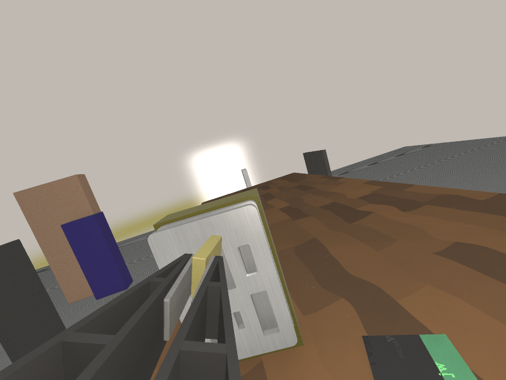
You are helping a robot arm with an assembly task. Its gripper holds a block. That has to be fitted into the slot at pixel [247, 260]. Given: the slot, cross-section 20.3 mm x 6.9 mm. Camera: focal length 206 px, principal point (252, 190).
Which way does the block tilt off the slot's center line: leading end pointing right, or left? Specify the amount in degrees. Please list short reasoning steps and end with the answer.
Leading end at (216, 251)
20 mm back along its center line: (204, 269)
If it were straight, that would be at (208, 270)
The difference has a component of 4.4 px left
At about 2.08 px/mm, that's 4.4 / 2.08 = 2.1 mm
Its rear end leans asin(2.1 / 20) = 6° that way, so its leading end points right
Final answer: right, 6°
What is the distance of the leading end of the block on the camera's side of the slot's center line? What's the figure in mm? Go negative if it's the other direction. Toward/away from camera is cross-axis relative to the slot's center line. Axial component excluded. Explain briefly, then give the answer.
Leading end at (216, 251), slot at (247, 260)
Gap along the axis ≈ 16.7 mm
Pushed straight in, it lands at (220, 239)
Its miss has a component of 15.0 px toward the camera
Scale that way ≈ 1.41 px/mm
Offset = 15.0 / 1.41 = 10.6 mm
Final answer: 10.6
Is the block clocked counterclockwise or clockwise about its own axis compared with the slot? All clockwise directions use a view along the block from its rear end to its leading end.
clockwise
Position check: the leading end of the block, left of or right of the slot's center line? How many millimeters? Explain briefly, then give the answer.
Leading end at (216, 251), slot at (247, 260)
Gap along the axis ≈ 16.7 mm
Pushed straight in, it lands at (220, 239)
Its miss has a component of 30.5 px left
Scale that way ≈ 1.5 px/mm
Offset = 30.5 / 1.5 = 20.3 mm
Final answer: left, 20.3 mm
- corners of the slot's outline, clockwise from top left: (238, 248), (248, 245), (256, 272), (247, 275)
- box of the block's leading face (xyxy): [210, 234, 222, 267]
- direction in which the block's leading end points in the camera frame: [0.11, -0.14, 0.98]
